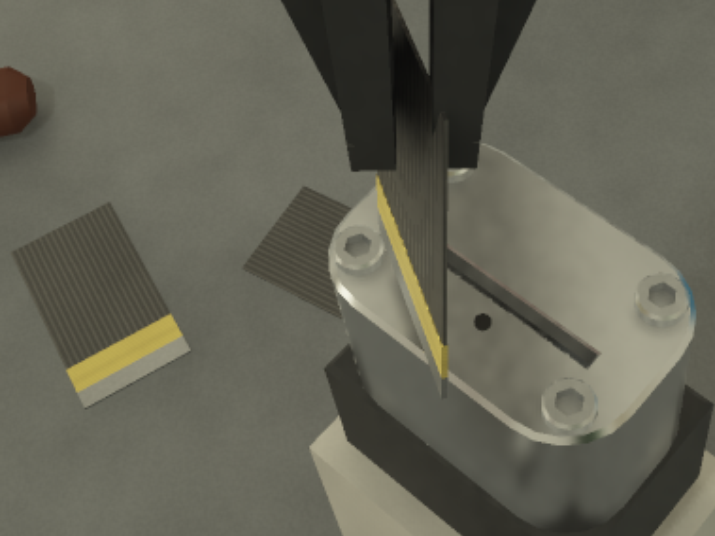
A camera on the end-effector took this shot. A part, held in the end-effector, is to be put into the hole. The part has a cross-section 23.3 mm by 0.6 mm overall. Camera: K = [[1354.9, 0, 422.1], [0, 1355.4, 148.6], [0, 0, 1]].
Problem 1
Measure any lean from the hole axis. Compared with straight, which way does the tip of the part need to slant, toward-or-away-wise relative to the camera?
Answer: Away from the camera
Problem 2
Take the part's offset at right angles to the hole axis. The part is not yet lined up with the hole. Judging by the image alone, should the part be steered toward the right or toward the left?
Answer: Toward the right
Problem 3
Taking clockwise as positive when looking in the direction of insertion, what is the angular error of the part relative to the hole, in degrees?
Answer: 31°
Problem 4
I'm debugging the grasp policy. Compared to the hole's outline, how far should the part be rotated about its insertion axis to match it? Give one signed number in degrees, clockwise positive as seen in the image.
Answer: -31°
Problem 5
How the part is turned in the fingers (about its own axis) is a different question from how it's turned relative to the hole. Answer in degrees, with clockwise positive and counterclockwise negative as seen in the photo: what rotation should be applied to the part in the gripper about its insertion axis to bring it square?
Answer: +16°
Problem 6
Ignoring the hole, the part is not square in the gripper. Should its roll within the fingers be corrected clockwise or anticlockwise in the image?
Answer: Clockwise
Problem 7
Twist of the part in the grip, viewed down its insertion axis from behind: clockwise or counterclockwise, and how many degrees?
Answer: Counterclockwise 16°
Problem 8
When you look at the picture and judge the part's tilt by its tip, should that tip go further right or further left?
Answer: The tip should go further right.
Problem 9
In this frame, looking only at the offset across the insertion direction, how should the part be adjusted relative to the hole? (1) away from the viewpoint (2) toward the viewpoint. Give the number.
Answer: 1
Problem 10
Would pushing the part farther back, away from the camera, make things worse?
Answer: No
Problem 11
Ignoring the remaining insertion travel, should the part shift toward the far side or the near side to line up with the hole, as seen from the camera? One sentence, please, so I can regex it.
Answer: It should shift toward the far side.
